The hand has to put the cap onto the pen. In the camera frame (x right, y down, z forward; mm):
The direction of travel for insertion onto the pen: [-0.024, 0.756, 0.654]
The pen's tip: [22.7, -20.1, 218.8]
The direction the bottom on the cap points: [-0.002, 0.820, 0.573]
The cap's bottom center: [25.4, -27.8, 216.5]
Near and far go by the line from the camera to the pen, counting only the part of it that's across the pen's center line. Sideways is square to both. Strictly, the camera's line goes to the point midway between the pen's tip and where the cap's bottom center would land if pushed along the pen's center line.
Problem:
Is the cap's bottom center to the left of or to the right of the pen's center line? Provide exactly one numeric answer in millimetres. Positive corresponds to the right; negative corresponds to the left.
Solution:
+2.0
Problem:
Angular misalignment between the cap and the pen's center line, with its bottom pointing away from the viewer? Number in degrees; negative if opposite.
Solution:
-6
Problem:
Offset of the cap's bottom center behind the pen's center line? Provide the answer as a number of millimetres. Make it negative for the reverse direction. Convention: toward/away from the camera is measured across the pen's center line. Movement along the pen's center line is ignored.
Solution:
+3.6
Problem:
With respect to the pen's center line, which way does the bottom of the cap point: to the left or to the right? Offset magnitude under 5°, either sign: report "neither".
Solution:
neither
